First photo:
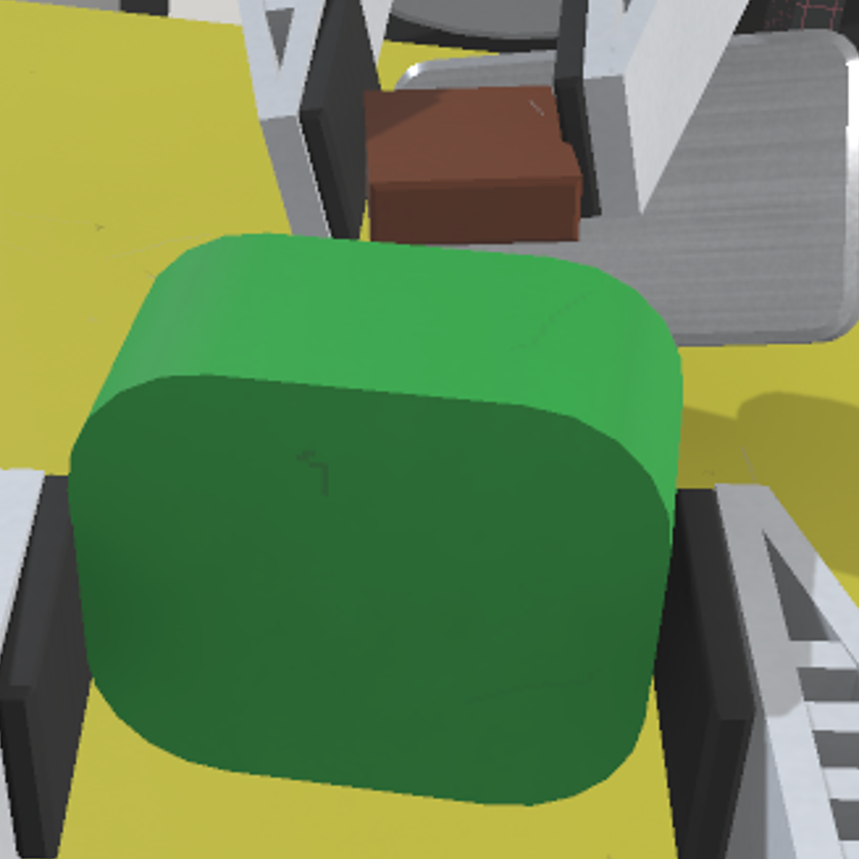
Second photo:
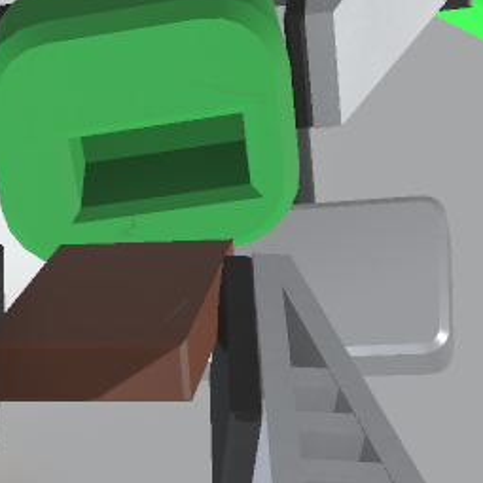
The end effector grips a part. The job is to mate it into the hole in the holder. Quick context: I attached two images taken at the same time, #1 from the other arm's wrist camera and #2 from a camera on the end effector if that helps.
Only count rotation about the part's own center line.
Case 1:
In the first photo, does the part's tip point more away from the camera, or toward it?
toward
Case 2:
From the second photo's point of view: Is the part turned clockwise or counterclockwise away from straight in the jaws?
counterclockwise
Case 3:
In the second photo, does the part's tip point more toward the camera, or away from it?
away
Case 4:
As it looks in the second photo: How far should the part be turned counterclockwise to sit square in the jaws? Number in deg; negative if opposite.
-9
